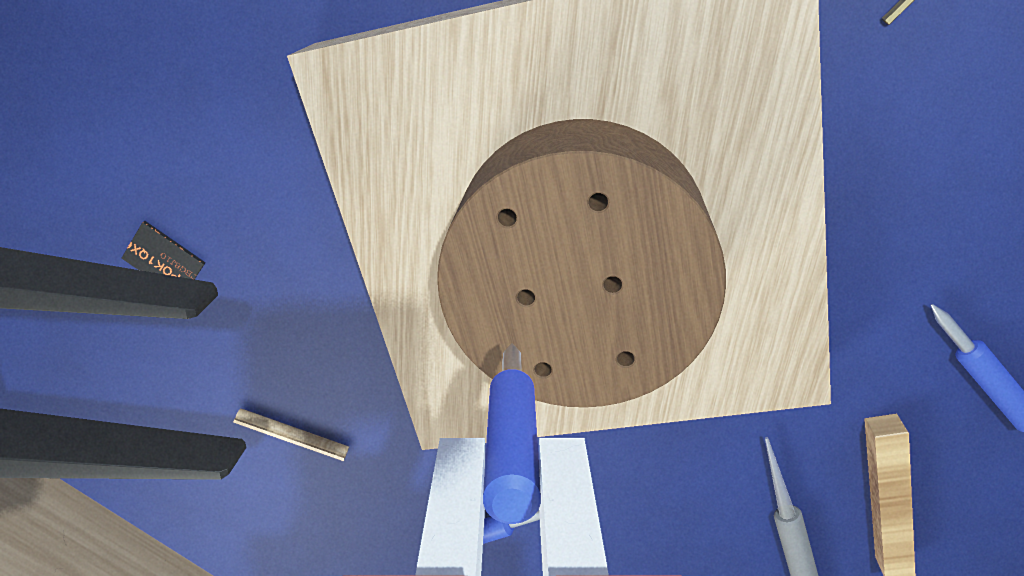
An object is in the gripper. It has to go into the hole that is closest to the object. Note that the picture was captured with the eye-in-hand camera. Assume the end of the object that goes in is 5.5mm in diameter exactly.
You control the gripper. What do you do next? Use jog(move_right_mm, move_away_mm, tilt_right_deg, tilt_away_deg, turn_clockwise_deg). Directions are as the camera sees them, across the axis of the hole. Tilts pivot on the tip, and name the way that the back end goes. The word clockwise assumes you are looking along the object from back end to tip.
jog(1.9, -3.0, -4, 8, 0)
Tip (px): [512, 344]
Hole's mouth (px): [526, 298]
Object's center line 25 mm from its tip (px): [512, 380]
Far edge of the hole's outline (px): [524, 305]
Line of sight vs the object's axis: 24 deg
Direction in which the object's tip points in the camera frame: [0.00, -0.33, 0.94]
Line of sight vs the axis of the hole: 28 deg
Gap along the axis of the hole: 0.026 m
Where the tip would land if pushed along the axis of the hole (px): [519, 304]
